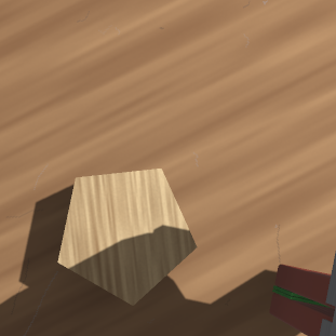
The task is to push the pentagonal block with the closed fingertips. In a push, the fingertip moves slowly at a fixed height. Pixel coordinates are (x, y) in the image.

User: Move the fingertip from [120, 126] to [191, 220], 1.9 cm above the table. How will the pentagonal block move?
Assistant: It slides, and turns clockwise by about 45° (seen from above).
